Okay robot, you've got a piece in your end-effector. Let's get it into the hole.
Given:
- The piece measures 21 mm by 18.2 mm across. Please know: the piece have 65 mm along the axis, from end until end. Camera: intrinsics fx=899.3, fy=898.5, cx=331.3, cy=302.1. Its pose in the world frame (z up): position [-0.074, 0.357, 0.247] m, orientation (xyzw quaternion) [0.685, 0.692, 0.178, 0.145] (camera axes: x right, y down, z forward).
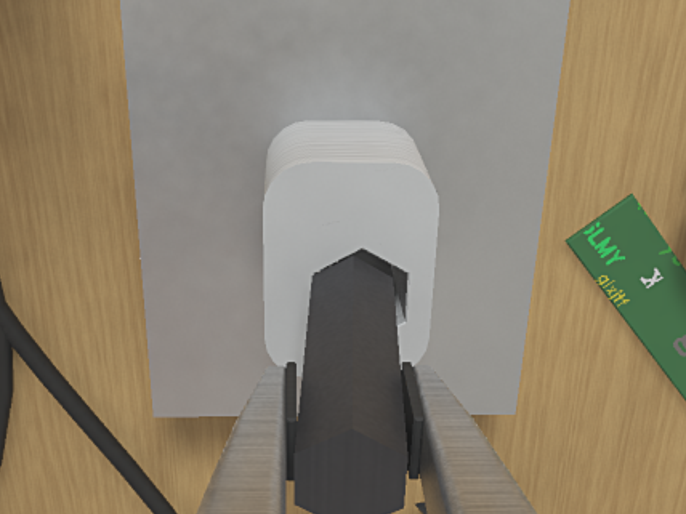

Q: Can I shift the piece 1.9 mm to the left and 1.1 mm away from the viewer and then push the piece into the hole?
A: No. That move goes the wrong way. Tilt the piece's rear end 4° to the right, pivoting on its tip. Shift the piece 1.9 mm to the right and 1.1 mm away from the viewer. Then push it straight in.
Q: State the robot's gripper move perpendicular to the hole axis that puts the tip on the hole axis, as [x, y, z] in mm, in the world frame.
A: [0.7, 2.1, 0.0]
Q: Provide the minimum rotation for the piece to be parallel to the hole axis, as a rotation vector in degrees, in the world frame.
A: [-4, -1, 0]
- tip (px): (351, 297)
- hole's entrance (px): (360, 298)
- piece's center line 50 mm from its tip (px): (350, 427)
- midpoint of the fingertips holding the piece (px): (347, 390)
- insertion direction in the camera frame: [-0.04, -0.44, 0.89]
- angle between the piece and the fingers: 4°
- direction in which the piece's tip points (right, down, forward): [0.02, -0.47, 0.88]
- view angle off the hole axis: 27°
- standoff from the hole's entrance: 0.9 mm
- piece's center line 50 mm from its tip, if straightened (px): (369, 421)
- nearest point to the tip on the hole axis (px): (360, 300)
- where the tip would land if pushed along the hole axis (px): (351, 295)
